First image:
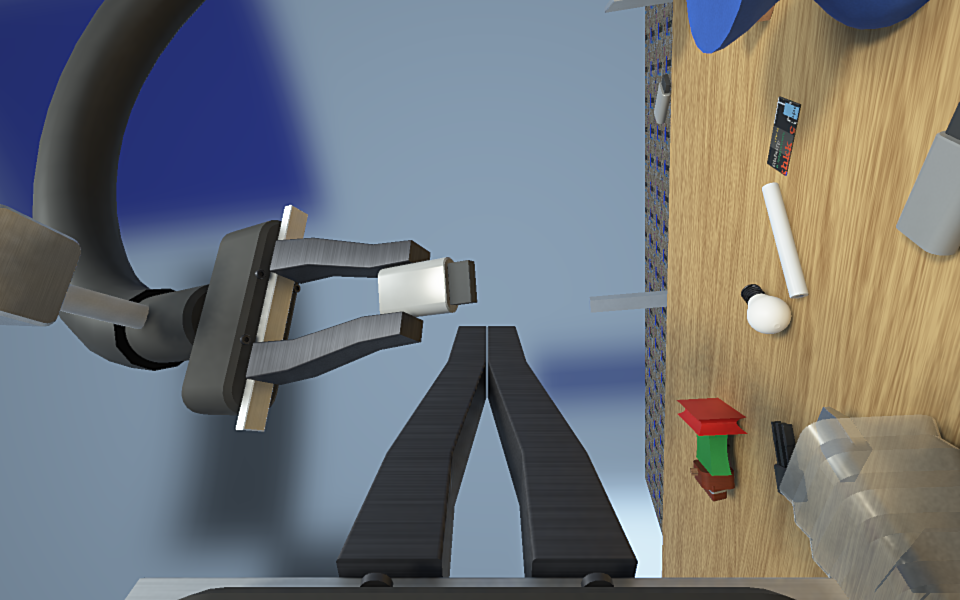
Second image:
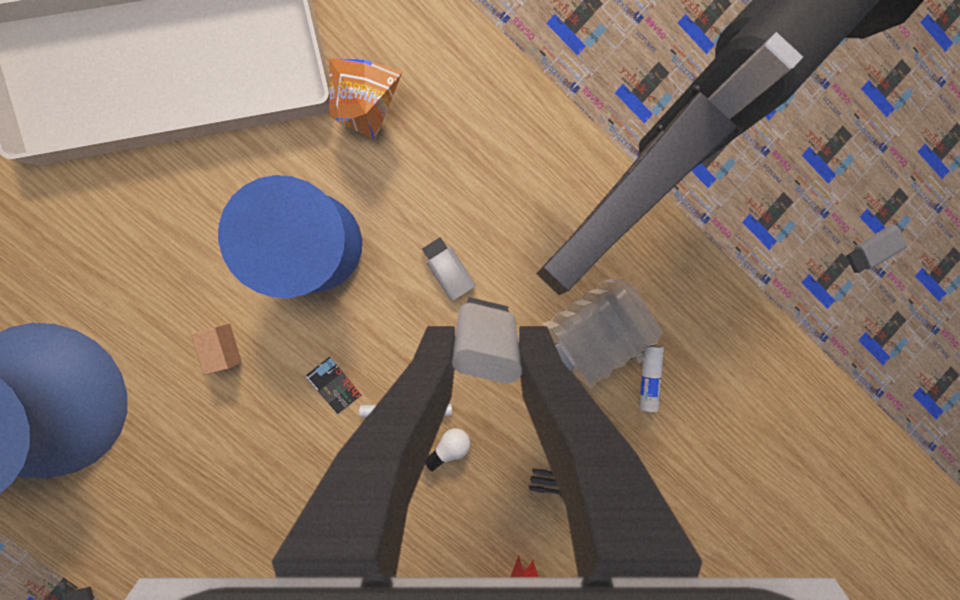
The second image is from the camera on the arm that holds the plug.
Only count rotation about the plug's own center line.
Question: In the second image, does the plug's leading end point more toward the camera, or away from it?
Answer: Away

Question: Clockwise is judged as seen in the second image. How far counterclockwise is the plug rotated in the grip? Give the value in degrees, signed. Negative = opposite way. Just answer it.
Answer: -15

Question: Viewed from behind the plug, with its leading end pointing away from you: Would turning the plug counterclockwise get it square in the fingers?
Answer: Yes

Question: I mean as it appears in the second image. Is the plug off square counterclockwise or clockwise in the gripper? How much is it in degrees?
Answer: Clockwise, 15 degrees
